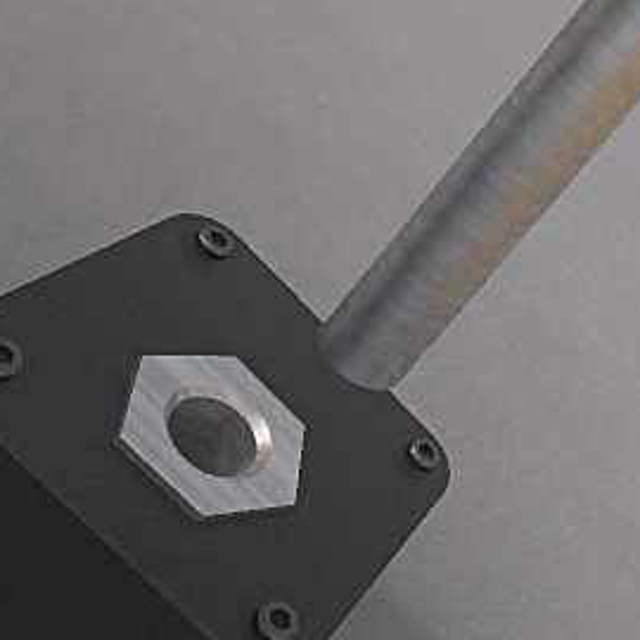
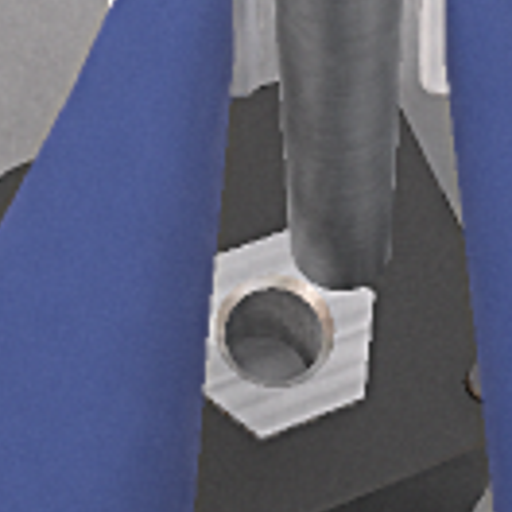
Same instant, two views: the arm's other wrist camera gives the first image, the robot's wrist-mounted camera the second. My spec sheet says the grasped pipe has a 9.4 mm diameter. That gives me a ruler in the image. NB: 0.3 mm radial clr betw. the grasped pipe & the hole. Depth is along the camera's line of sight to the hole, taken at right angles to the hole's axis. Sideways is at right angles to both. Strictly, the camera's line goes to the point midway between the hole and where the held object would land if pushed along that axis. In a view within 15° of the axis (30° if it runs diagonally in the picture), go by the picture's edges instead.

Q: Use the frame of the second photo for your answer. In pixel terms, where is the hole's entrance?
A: (274, 330)
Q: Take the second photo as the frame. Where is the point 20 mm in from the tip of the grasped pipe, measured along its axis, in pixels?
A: (339, 146)
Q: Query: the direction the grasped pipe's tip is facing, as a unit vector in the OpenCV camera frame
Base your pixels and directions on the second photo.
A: [0.01, 0.56, 0.83]
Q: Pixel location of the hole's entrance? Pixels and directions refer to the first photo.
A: (219, 431)
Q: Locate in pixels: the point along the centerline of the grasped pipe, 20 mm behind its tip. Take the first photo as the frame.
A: (476, 216)
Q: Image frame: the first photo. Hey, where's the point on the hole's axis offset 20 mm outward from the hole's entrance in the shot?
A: (338, 326)
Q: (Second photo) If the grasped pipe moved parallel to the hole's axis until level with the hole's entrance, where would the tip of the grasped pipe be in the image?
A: (313, 333)
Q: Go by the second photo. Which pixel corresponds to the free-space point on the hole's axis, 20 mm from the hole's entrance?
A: (297, 243)
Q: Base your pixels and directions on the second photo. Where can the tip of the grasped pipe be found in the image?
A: (340, 242)
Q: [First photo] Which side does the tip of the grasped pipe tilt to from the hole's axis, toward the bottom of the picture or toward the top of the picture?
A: down
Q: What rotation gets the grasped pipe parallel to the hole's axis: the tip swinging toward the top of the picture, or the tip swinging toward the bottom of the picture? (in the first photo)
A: up
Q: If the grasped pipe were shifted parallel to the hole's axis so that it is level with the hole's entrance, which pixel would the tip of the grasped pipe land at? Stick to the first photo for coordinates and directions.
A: (234, 462)
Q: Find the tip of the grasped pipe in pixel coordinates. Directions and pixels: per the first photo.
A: (361, 353)
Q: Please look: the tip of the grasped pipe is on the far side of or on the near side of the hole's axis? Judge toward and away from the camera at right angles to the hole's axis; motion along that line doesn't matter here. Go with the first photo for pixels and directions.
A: near side
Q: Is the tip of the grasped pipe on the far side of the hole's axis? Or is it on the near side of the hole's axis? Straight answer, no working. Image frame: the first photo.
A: near side
